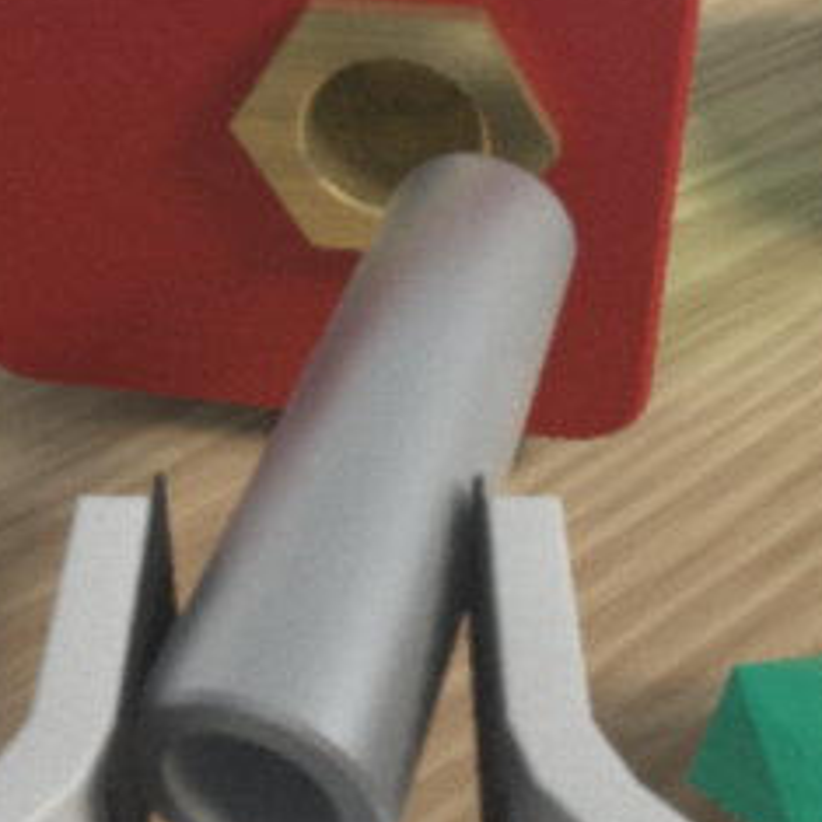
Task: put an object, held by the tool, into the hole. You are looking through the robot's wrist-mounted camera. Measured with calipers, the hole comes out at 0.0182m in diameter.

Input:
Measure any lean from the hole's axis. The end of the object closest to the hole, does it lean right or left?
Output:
It leans right.
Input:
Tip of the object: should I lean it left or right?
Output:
Left.
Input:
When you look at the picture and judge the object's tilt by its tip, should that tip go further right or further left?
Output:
The tip should go further left.
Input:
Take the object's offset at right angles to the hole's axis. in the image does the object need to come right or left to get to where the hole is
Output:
left
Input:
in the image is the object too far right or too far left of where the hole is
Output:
too far right
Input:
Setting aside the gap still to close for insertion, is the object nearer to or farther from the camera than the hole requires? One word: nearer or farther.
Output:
farther
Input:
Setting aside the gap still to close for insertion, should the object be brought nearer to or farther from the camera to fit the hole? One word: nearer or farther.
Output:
nearer
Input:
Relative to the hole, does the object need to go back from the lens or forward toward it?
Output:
Forward toward the lens, 3 mm.
